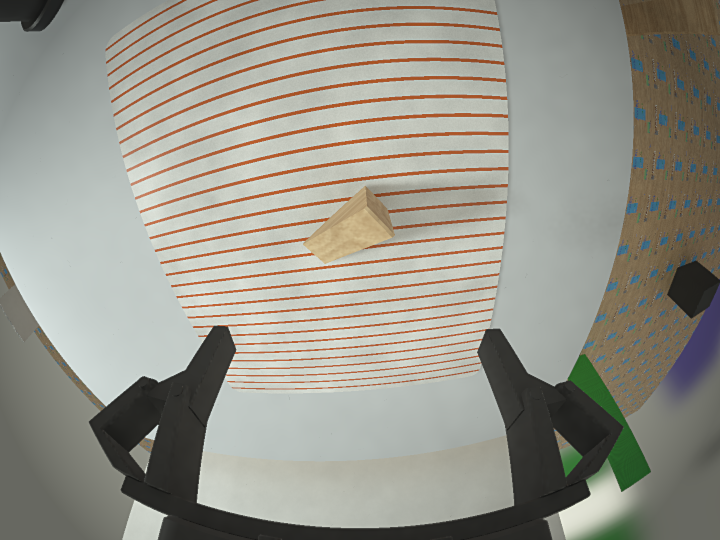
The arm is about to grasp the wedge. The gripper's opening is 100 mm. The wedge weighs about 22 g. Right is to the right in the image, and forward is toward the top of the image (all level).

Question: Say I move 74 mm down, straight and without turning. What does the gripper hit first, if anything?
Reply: Nothing

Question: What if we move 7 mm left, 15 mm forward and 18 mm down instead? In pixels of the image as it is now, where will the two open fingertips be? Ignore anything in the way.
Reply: (223, 281) and (459, 284)

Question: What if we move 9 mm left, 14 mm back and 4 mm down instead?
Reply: (226, 353) and (450, 358)

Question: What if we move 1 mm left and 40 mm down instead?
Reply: (256, 284) and (453, 286)

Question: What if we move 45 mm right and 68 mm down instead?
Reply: (349, 257) and (507, 260)
